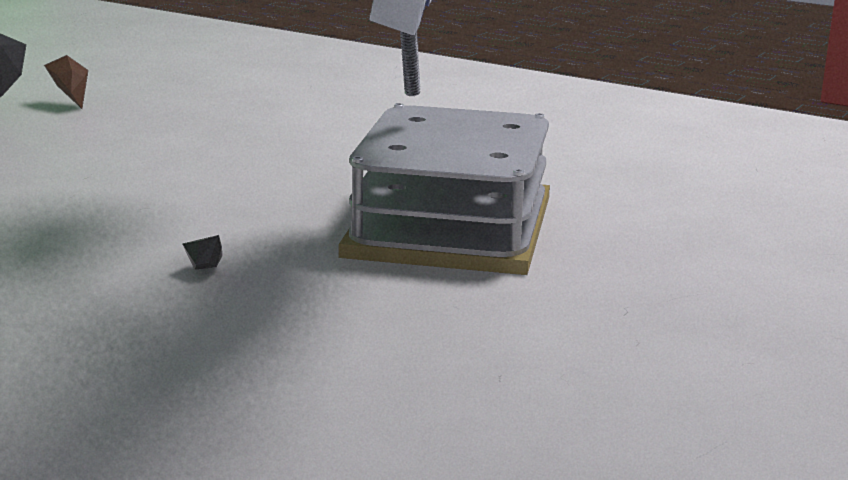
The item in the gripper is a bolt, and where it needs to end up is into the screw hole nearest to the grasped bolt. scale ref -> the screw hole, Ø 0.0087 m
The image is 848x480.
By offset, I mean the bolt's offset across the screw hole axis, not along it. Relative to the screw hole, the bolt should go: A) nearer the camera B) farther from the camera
B

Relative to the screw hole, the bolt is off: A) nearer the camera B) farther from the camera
A

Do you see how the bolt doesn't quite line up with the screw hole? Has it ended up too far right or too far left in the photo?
It's ended up too far left.

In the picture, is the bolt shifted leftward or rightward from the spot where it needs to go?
It's shifted leftward.

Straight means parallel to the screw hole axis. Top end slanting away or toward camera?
toward

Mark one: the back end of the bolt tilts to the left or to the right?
left

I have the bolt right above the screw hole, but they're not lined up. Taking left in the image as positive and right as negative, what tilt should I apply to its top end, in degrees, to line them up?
-4.2°

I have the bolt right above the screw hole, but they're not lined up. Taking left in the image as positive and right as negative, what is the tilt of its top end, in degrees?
4.2°
